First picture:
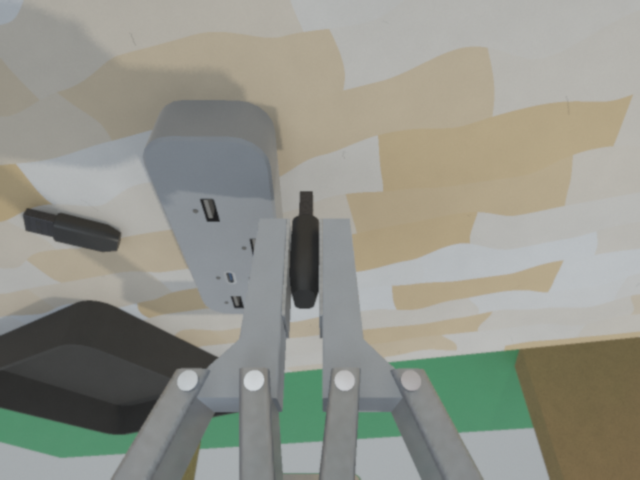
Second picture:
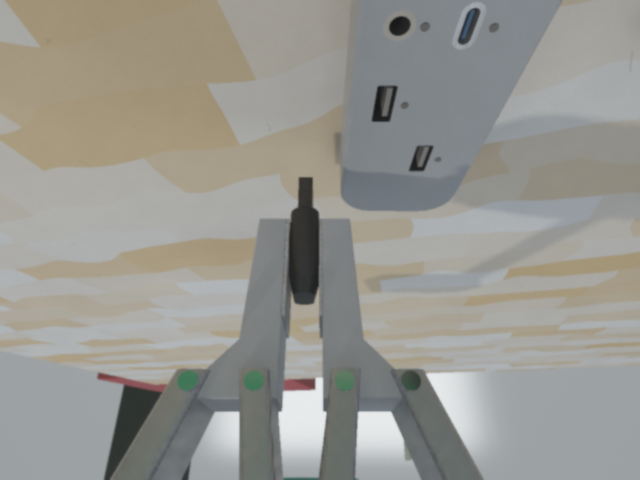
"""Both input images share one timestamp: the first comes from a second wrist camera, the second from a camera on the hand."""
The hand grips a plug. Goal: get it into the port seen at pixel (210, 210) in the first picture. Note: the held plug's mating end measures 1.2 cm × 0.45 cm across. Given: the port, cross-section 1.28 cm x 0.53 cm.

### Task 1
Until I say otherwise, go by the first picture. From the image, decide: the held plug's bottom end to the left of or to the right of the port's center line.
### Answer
right

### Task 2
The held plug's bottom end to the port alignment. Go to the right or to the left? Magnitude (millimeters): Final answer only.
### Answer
left, 33.4 mm

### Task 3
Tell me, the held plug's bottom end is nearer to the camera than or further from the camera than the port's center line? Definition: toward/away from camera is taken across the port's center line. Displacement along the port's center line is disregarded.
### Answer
nearer

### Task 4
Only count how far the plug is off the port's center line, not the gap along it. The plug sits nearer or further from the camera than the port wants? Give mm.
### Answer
Nearer, 16.4 mm.

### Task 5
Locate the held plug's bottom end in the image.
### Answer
(306, 203)

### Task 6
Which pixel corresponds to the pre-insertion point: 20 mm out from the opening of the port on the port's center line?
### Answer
(200, 254)

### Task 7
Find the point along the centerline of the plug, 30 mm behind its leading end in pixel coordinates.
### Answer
(304, 275)

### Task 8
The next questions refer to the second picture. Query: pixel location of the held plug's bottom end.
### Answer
(306, 187)

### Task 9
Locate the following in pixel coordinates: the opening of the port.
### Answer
(420, 159)

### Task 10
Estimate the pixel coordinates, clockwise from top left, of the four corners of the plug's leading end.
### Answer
(298, 176), (312, 176), (313, 197), (300, 197)

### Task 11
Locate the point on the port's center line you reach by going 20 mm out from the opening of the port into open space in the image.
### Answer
(428, 213)

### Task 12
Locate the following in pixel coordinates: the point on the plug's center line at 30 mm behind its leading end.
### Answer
(304, 271)

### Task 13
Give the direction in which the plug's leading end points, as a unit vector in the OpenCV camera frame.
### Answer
[0.00, -0.89, 0.46]

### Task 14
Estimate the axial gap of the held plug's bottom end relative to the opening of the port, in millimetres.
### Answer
4.6 mm

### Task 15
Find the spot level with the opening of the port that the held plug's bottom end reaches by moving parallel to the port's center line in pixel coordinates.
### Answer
(306, 175)

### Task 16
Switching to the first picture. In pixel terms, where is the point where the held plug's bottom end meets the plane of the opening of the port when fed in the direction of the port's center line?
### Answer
(307, 193)
